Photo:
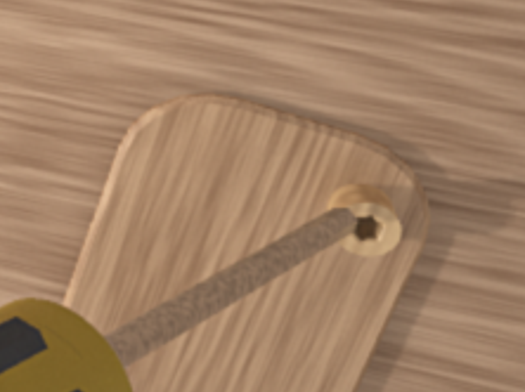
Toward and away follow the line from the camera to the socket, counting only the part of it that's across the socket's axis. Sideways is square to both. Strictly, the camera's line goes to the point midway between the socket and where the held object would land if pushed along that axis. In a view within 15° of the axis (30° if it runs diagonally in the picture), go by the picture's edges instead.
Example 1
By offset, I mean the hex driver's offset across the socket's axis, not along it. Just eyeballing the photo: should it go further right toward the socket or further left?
It should go further right.
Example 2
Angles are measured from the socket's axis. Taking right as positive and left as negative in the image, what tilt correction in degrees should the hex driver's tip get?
-26°
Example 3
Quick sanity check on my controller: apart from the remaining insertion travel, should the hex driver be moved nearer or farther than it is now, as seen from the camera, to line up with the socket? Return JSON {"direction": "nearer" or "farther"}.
{"direction": "farther"}
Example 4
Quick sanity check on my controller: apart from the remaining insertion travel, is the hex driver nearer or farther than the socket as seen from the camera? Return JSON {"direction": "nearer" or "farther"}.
{"direction": "nearer"}
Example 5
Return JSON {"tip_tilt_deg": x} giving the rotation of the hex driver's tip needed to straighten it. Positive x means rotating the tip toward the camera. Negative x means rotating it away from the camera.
{"tip_tilt_deg": 19}
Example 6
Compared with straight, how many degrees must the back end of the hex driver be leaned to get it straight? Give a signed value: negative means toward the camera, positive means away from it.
+19°
